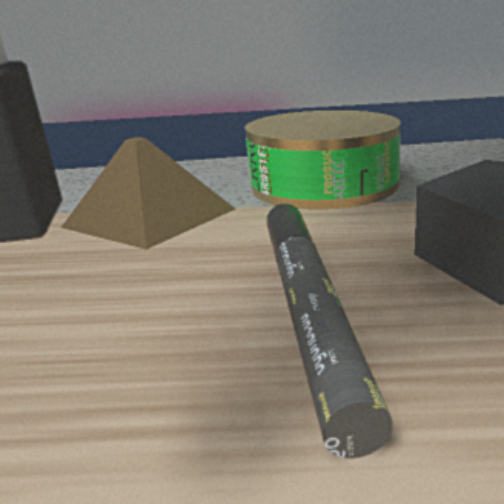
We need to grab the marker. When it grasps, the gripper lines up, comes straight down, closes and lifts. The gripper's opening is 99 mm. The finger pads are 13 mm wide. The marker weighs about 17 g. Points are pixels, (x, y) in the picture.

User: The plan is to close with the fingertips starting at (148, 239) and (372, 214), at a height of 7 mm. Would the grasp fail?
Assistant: No.
